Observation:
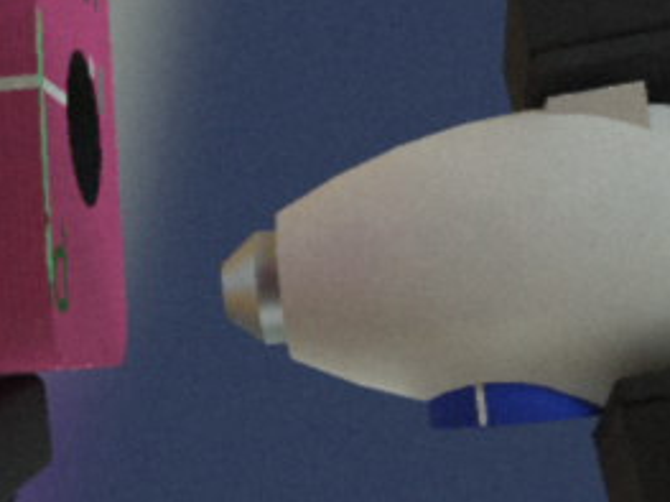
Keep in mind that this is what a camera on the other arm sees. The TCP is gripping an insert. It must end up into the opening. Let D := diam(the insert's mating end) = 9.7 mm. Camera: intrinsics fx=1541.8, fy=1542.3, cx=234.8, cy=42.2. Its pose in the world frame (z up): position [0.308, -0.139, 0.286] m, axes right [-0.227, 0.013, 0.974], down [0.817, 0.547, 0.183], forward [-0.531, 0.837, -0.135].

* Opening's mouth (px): [84, 128]
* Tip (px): [226, 291]
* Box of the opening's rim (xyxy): [66, 49, 101, 207]
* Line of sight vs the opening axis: 78 degrees
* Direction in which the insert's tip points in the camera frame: [-0.99, 0.11, 0.09]
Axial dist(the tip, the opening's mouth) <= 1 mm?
No
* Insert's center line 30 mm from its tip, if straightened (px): [575, 262]
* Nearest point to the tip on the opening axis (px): [158, 121]
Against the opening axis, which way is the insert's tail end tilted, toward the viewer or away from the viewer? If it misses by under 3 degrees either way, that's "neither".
neither
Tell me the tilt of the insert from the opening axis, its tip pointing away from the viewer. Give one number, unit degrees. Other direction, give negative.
0
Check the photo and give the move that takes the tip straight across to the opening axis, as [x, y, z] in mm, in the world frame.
[2.6, -32.3, -3.5]
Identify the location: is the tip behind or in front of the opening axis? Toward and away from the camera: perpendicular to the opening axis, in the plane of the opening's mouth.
Behind
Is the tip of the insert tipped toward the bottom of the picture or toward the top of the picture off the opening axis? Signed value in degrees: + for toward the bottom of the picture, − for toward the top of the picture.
1
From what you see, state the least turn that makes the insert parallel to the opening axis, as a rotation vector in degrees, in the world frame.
[0, 1, 0]
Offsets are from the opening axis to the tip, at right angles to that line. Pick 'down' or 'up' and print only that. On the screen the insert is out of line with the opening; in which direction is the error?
down
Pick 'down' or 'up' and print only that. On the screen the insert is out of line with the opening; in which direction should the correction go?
up
